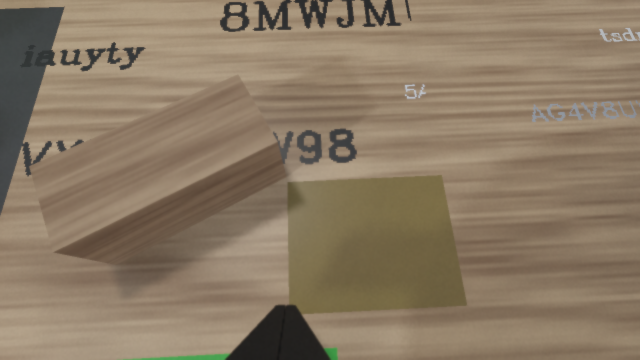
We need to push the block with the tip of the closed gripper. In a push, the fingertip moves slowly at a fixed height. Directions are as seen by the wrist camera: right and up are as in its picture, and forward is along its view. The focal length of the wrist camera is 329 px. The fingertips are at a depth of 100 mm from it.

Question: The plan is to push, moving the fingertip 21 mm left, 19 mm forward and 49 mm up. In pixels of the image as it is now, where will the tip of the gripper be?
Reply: (234, 153)

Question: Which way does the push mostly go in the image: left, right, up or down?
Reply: up

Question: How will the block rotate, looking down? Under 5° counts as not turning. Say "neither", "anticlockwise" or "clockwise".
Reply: anticlockwise
